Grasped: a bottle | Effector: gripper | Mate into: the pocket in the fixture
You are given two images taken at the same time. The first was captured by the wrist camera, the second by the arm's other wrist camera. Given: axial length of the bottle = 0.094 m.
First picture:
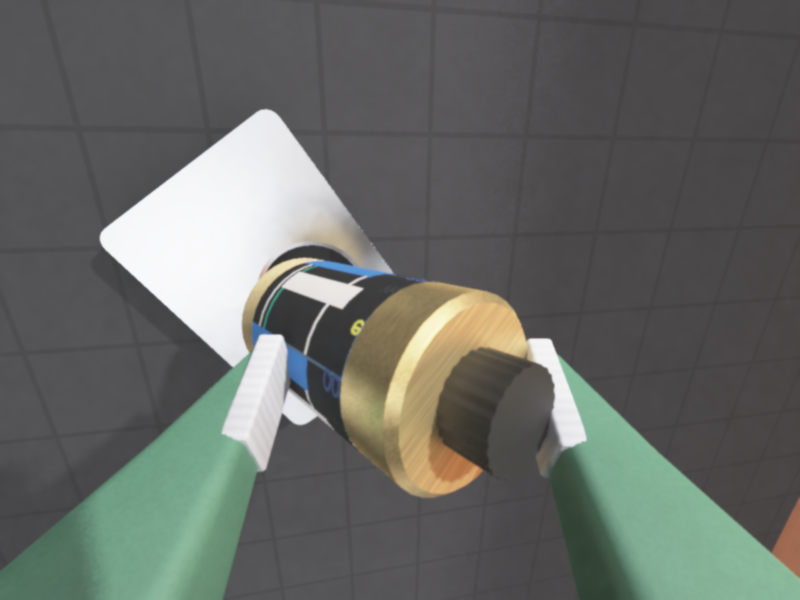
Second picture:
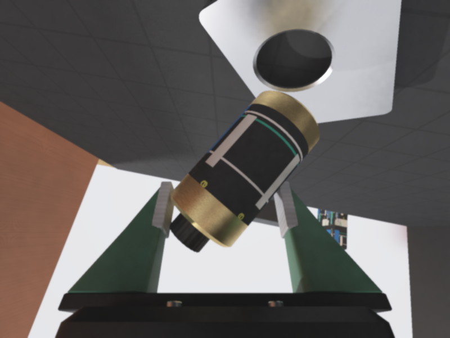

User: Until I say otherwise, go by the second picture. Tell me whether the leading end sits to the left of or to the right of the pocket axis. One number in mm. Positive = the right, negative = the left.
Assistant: 2
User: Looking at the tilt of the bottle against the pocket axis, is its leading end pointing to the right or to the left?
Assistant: Right
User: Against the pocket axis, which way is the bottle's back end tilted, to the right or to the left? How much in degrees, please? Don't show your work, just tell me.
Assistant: 30.3° left
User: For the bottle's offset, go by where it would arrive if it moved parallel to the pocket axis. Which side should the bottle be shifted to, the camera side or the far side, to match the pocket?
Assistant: The camera side, 4 mm.
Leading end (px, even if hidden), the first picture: (301, 317)
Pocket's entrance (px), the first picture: (313, 294)
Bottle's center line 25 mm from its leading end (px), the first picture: (335, 333)
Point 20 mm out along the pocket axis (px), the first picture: (311, 310)
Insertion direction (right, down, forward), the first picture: [-0.18, -0.34, 0.92]
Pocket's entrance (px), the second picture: (291, 66)
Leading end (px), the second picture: (287, 117)
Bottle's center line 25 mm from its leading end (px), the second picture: (262, 147)
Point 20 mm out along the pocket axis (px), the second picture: (288, 91)
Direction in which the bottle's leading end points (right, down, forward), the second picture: [0.65, -0.75, 0.12]
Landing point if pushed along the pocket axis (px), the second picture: (293, 70)
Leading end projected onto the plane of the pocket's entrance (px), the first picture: (307, 287)
